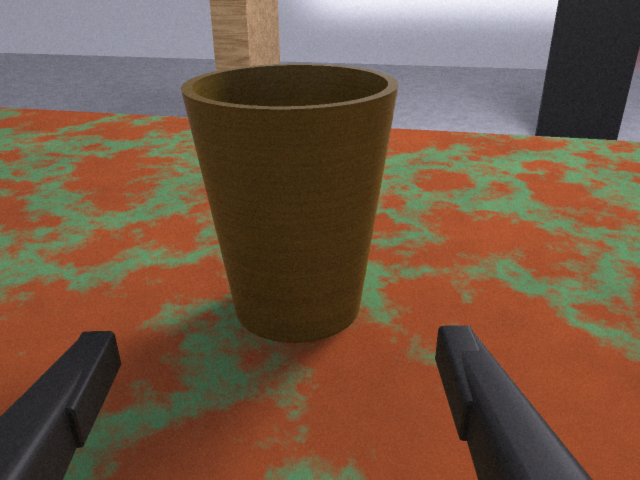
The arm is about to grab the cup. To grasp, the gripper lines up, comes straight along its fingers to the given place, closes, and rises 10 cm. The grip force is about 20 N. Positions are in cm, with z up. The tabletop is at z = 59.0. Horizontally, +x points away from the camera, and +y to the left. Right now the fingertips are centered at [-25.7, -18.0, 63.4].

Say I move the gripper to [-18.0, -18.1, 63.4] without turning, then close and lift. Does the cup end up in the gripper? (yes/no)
yes
